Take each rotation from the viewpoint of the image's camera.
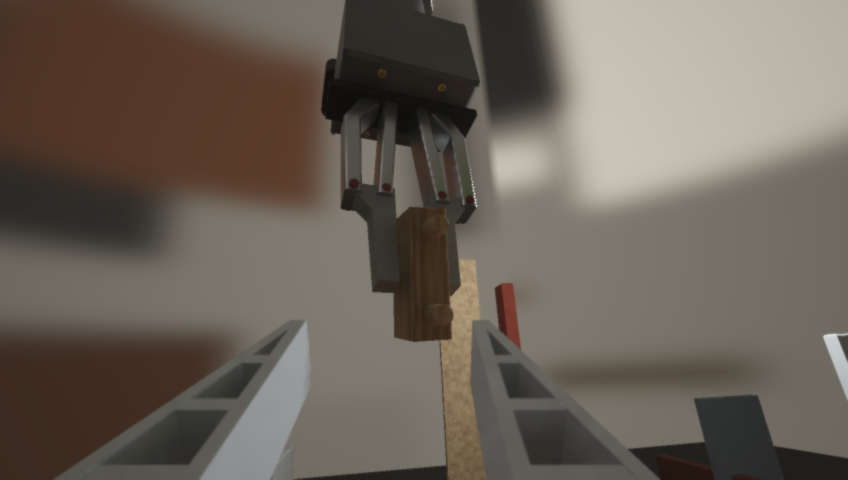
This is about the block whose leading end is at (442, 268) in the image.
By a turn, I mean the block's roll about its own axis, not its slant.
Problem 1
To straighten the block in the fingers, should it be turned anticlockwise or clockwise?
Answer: clockwise
